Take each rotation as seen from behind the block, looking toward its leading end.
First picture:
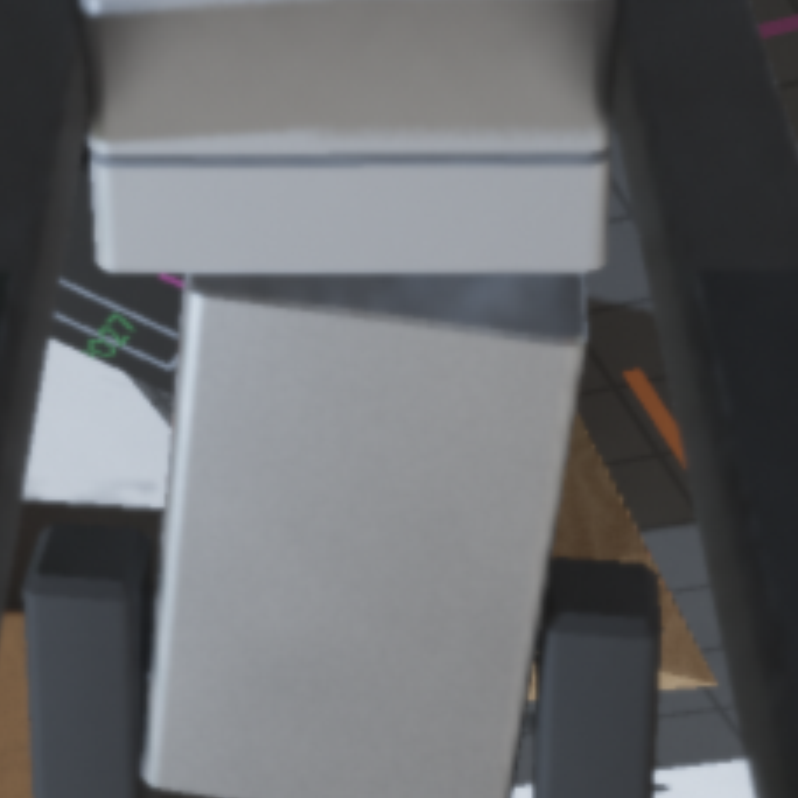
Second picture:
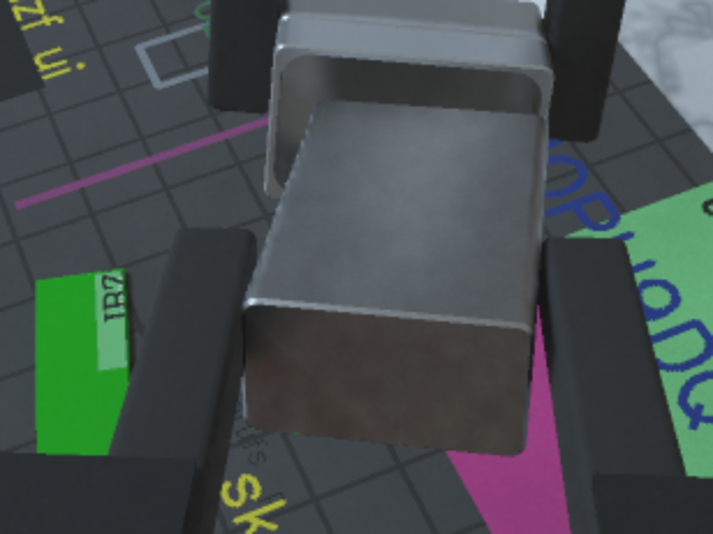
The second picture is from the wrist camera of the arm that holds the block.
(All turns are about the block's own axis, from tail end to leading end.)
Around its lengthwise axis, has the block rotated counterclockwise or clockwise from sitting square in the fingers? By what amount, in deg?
Clockwise, 1 degree
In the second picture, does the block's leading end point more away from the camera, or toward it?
Away
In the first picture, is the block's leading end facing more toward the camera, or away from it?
Toward
